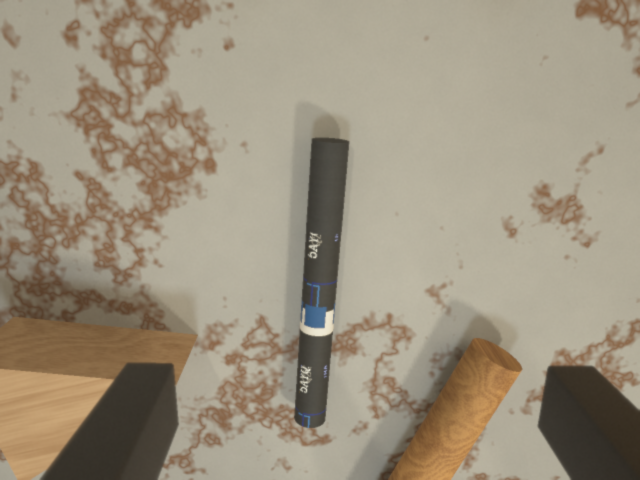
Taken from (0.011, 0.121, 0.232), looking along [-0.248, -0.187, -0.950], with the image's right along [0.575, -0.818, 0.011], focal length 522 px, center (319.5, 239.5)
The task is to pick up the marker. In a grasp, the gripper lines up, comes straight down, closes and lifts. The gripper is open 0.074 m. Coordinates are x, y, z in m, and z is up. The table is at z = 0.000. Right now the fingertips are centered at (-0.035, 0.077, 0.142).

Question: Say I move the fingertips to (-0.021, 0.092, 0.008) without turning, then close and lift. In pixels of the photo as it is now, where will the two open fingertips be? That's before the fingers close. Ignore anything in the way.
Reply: (240, 173) and (410, 175)

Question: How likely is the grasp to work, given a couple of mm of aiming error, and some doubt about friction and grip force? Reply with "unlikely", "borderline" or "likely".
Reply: likely

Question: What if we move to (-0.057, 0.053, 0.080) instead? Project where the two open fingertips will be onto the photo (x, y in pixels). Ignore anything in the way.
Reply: (253, 369) and (475, 371)

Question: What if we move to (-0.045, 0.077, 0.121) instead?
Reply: (177, 373) and (479, 375)

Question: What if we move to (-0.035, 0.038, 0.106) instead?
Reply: (329, 386) and (591, 388)

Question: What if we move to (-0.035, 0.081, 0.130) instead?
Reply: (174, 354) and (506, 357)

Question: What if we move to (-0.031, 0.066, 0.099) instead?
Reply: (256, 315) and (517, 317)

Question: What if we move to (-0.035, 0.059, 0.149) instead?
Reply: (249, 463) and (625, 464)
